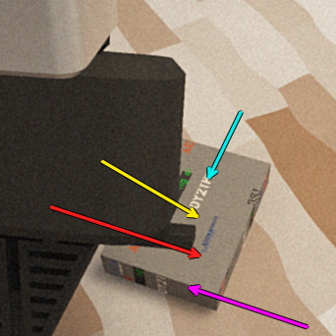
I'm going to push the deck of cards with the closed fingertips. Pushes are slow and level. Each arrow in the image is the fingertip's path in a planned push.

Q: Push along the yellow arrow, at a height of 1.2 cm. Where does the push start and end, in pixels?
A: From [102, 161] to [196, 216]

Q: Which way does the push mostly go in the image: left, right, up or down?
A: right

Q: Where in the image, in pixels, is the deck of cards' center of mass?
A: [191, 215]

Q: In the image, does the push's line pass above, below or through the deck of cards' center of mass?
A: Through it

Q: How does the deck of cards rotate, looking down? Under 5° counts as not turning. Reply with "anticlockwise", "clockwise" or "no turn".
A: no turn
